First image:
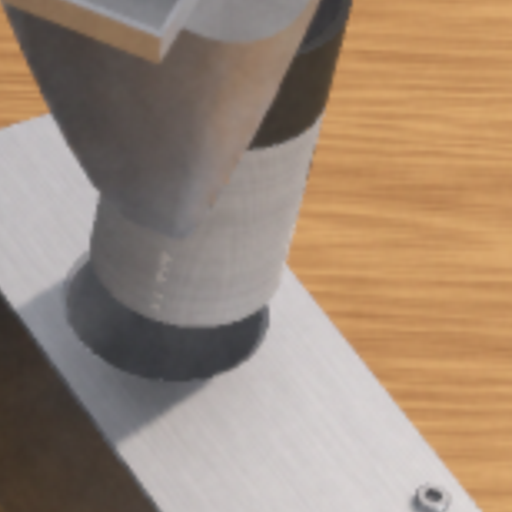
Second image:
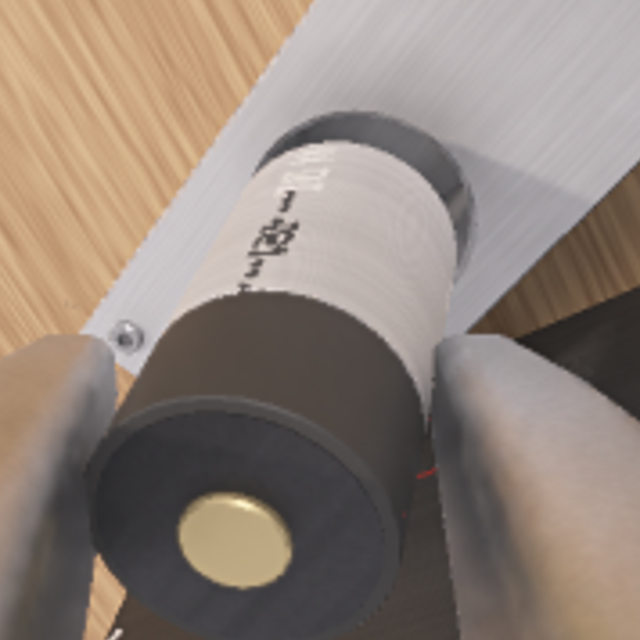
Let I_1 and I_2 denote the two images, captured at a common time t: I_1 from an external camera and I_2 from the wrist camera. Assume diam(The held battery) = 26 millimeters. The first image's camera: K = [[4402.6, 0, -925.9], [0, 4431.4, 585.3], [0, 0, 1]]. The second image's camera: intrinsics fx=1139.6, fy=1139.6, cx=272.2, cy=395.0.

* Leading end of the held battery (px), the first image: (185, 258)
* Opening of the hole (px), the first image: (165, 305)
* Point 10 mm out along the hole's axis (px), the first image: (176, 255)
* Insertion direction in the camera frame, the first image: [0.03, 0.63, 0.77]
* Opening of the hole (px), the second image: (359, 223)
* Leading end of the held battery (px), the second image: (342, 249)
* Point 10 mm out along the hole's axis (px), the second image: (345, 261)
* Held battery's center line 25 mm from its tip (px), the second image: (299, 366)
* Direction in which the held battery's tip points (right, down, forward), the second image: [0.22, -0.55, 0.80]
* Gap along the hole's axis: 9.4 mm
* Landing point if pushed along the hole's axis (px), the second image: (355, 214)
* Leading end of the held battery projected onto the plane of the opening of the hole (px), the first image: (174, 306)
